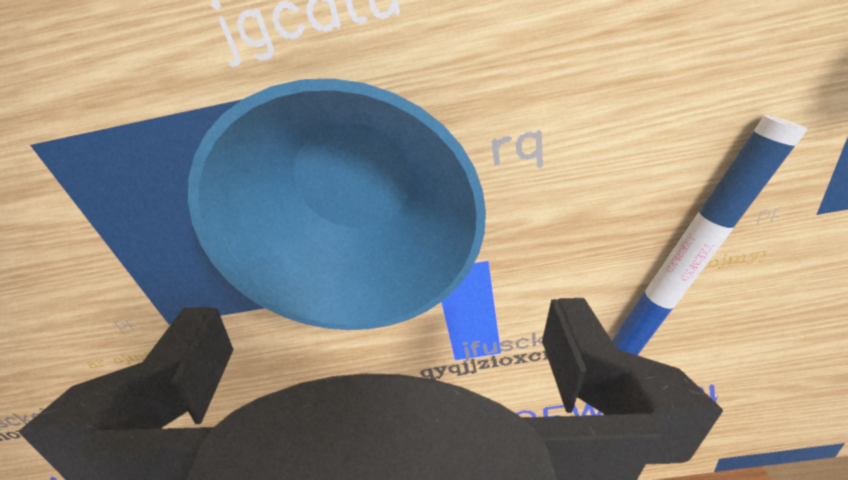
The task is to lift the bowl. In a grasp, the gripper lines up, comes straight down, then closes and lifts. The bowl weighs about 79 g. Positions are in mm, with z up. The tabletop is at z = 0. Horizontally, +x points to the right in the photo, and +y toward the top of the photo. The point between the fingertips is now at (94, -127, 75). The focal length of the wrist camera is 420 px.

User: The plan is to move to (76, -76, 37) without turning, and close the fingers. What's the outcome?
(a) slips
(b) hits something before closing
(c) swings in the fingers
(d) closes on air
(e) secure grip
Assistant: e
